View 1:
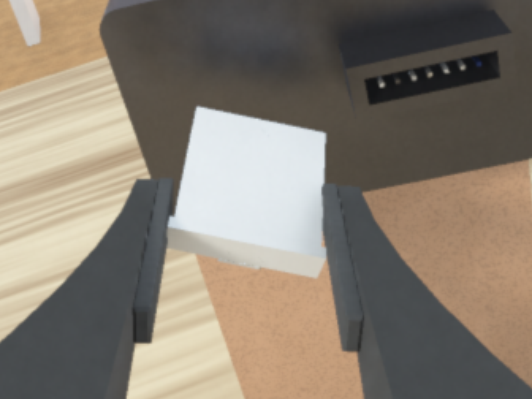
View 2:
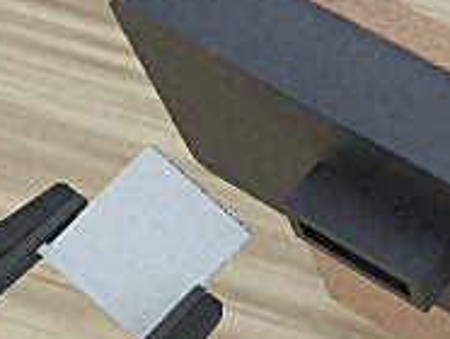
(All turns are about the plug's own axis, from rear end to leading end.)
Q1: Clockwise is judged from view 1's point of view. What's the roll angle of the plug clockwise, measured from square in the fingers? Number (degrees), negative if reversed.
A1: +9
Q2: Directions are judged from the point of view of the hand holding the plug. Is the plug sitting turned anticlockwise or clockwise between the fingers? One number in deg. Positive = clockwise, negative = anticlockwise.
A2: +9
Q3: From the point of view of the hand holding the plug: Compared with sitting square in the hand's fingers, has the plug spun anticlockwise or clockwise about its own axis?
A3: clockwise
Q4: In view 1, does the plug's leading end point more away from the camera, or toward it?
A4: away
